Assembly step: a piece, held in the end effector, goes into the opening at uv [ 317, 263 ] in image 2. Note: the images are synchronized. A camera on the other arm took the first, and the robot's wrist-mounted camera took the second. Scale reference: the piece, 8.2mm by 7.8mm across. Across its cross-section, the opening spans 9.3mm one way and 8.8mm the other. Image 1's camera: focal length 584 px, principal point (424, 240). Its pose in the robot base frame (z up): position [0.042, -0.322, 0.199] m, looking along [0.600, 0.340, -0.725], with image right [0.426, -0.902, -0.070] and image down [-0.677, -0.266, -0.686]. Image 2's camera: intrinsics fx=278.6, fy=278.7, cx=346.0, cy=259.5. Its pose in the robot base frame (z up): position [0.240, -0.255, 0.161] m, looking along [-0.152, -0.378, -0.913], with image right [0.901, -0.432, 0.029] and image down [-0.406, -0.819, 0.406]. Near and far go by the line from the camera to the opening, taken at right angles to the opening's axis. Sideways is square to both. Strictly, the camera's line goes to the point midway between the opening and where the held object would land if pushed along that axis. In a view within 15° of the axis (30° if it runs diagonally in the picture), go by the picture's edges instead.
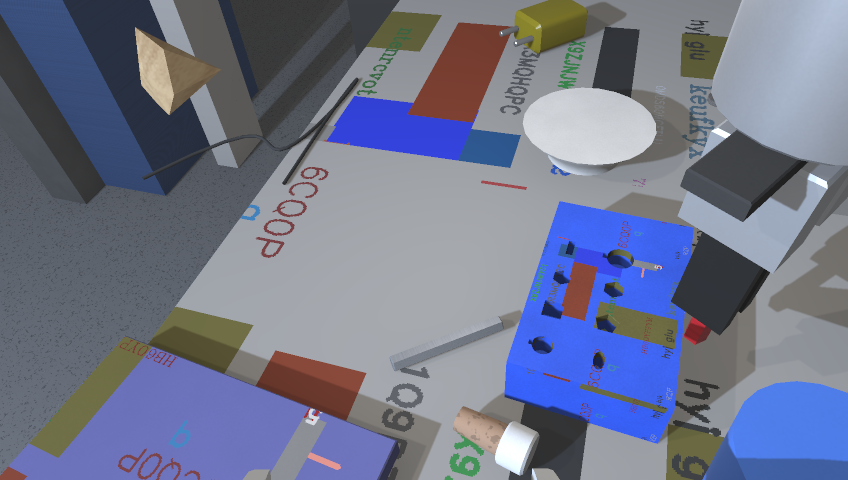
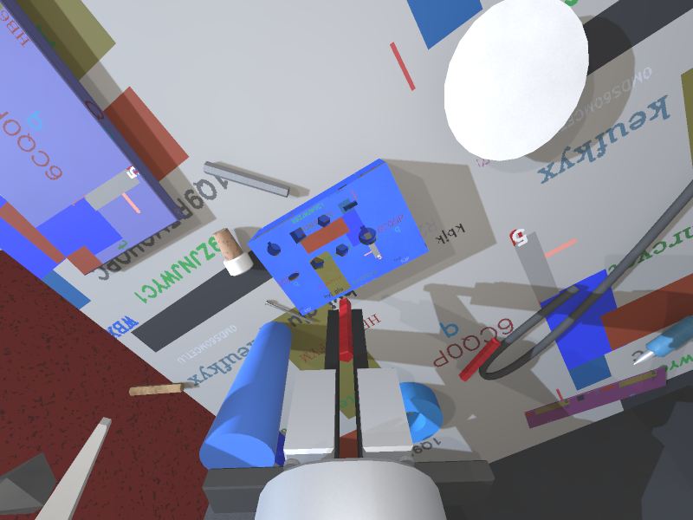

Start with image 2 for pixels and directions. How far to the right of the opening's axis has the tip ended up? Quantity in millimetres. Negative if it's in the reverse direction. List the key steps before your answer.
Tip at (344, 302), opening at (317, 263)
Gap along the axis ≈ 3.8 mm
Pushed straight in, it lands at (344, 299)
Its miss has a component of 28.3 px to the right
Scale that way ≈ 1.49 px/mm
Offset = 28.3 / 1.49 = 19.0 mm
Answer: 19.0
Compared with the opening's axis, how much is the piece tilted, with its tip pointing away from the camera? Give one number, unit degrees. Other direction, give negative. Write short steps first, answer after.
If it were straight, the piece would be seen about 33° from end-on
It's seen about 35° from end-on
Its rear end leans 35 - 33 = 2° further from the camera, so its tip points nearer to the camera
Answer: -2
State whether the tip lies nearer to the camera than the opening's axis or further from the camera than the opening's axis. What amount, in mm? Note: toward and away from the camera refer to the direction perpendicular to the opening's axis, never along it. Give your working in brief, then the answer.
Image 2: tip at (344, 302), opening at (317, 263)
Image 1: tip at (693, 336), opening at (606, 323)
Let g be the gap along the axis, d the offset away from image 2's camera, and s the offset to the right in image 2
s ≈ 19.1 mm
In image 2 it looks 23.3 mm out along the axis: 0.42 g + 0.9 d - 0.11 s = 23.3
In image 1 it looks 4.5 mm out along the axis: 0.6 g - 0.41 d + 0.69 s = 4.5
Solving: g = 3.7 mm, d = 26.5 mm
Answer: Further, 26.5 mm
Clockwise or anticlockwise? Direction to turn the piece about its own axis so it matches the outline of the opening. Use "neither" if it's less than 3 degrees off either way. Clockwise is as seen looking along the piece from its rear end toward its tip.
Anticlockwise
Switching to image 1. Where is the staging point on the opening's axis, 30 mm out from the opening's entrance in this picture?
(619, 276)
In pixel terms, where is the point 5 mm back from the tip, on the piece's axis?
(697, 329)
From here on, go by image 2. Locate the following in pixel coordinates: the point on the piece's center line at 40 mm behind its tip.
(345, 344)
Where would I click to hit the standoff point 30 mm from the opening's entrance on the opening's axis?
(314, 286)
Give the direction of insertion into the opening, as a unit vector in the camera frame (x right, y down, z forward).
[-0.03, -0.41, 0.91]
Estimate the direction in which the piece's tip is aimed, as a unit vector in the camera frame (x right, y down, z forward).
[-0.02, -0.44, 0.90]
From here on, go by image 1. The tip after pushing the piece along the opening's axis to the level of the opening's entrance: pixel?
(691, 341)
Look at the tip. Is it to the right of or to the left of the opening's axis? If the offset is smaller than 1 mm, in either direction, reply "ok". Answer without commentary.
Right
